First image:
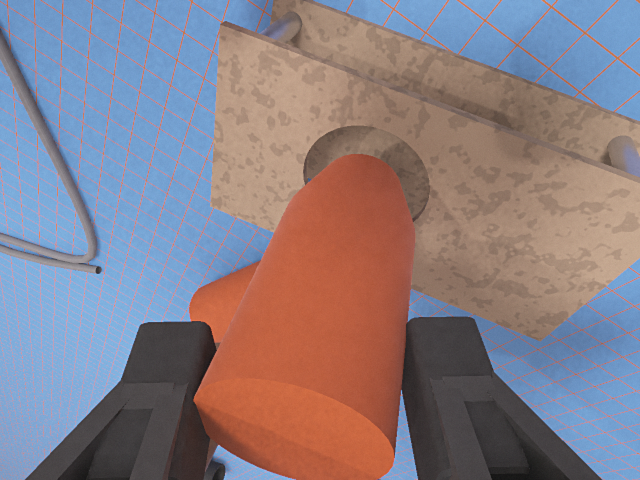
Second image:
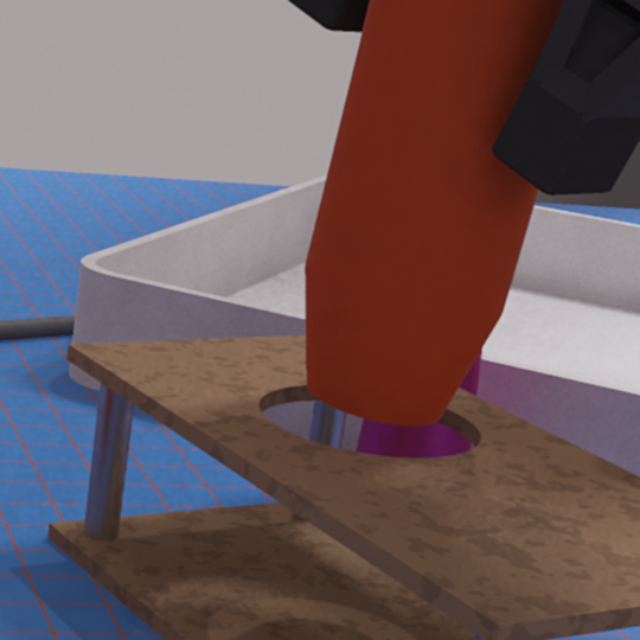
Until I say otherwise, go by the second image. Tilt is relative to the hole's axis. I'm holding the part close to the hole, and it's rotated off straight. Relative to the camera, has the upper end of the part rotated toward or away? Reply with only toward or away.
toward

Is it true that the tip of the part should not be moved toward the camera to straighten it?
No

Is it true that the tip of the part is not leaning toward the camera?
Yes

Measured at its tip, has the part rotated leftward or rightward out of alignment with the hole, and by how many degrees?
Leftward, 5°

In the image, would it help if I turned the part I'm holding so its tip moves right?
Yes
